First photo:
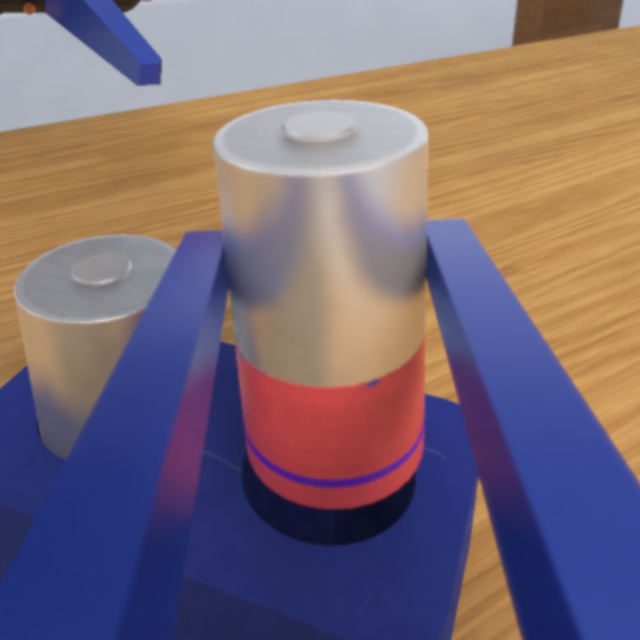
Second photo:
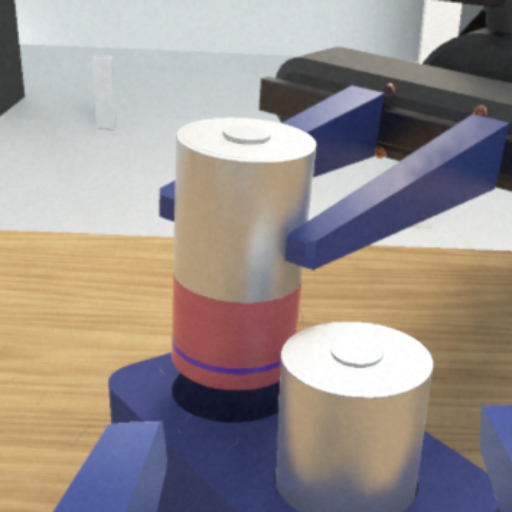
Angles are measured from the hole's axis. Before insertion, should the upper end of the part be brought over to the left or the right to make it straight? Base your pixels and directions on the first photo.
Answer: right
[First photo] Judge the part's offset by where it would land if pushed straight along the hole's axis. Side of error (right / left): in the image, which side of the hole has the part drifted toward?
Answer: Right
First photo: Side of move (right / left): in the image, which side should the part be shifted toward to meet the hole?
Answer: Left
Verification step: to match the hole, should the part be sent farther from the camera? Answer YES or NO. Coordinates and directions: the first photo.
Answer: YES
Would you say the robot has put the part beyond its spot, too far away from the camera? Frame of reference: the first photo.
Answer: No
